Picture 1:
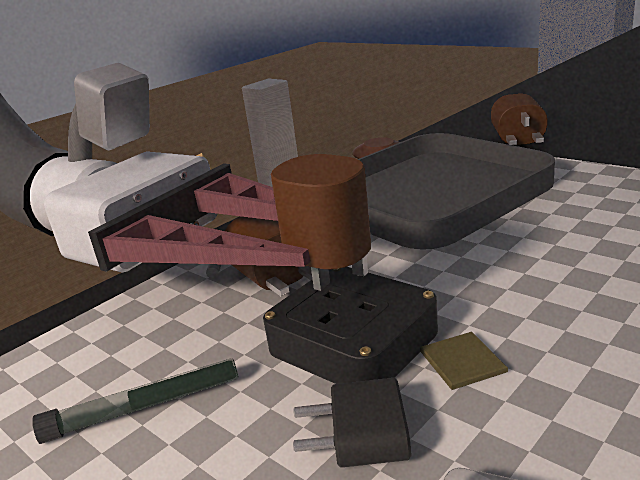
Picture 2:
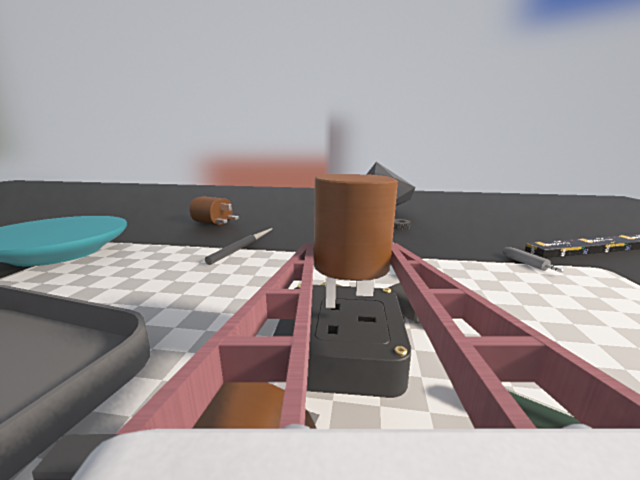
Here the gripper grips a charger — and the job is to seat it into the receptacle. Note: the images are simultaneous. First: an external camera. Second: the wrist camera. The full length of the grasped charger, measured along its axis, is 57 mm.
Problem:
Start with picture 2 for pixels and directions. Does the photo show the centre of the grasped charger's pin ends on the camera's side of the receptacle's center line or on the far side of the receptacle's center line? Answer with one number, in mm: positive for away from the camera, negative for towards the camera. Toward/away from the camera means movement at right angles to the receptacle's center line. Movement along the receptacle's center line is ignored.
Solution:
-3.5

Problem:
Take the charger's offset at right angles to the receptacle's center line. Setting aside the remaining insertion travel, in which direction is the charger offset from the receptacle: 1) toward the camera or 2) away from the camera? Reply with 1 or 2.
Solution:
1

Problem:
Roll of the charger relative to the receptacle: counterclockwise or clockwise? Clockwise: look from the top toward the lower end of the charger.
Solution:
counterclockwise

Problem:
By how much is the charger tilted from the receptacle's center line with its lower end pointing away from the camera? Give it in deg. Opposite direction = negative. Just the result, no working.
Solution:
-1

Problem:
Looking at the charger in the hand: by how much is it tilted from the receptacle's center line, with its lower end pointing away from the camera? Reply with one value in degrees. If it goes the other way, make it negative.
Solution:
-1

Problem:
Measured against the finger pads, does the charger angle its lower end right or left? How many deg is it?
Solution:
left, 1 degree
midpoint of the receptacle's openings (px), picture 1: (337, 309)
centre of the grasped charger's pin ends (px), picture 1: (330, 278)
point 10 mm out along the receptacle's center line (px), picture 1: (334, 292)
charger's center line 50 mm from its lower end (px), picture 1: (318, 182)
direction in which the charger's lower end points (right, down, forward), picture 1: [0.11, 0.88, 0.46]
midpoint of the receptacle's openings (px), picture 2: (352, 318)
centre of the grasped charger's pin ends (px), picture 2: (348, 294)
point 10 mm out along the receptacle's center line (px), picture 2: (352, 300)
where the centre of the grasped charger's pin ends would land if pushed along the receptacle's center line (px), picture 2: (348, 321)
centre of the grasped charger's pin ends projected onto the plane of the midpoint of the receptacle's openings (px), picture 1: (334, 305)
